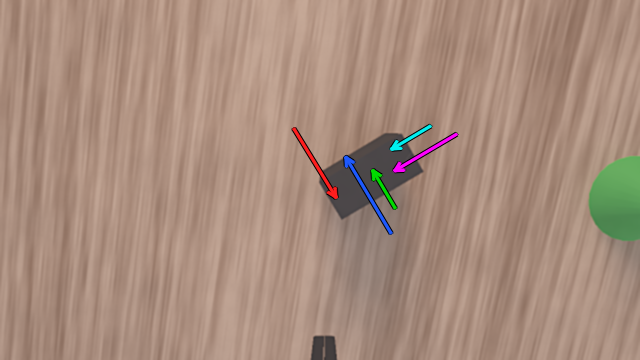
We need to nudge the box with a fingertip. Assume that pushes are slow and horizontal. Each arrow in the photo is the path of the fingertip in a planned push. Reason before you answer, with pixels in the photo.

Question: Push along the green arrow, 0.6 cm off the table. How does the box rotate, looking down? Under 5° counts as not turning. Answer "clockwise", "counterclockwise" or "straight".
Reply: Center of mass: (365, 171)
Path: (395, 207) to (373, 170)
Looking along the push, its line passes 0.6 cm right of the center of mass.
Pushing on the right turns it counterclockwise.
Answer: counterclockwise
